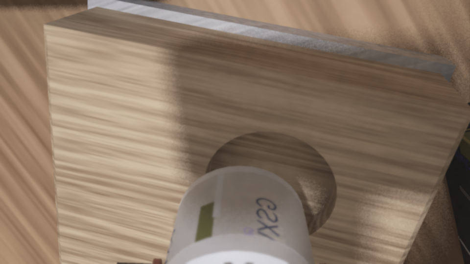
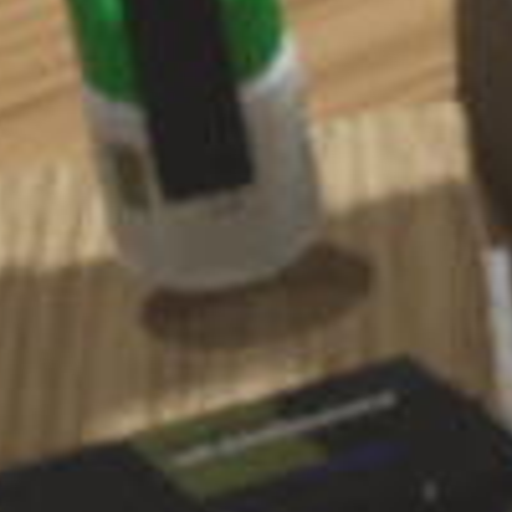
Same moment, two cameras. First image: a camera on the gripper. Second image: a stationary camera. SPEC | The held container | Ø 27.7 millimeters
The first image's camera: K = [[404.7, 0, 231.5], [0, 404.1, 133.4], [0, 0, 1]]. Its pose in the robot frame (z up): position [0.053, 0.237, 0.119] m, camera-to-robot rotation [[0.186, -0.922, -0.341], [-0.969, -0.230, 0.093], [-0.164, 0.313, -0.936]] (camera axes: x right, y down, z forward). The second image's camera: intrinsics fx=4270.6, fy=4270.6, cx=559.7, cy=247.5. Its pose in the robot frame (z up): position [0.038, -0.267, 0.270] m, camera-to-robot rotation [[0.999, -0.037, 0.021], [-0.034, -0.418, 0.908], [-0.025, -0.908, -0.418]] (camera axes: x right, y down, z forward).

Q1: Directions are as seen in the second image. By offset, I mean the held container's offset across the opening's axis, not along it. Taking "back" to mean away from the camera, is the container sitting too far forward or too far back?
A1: too far back
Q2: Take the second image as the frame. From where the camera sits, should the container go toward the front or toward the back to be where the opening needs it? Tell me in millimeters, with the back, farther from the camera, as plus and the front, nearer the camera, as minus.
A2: -5.3 mm
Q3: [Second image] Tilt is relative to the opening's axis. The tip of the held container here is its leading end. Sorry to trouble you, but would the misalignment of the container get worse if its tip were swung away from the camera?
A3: Yes
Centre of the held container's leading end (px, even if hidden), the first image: (240, 214)
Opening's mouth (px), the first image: (268, 191)
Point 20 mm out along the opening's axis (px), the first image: (257, 250)
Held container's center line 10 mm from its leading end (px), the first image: (240, 244)
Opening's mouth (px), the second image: (257, 294)
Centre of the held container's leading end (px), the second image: (222, 239)
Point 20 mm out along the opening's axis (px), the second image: (227, 155)
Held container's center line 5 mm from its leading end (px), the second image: (215, 208)
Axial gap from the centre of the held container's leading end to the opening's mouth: 6.3 mm
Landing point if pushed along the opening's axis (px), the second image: (231, 282)
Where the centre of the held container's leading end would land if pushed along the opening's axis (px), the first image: (245, 198)
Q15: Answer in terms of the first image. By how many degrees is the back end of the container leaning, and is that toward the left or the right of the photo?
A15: 9°, toward the right.
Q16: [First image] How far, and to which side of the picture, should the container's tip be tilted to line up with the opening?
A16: 9° to the right
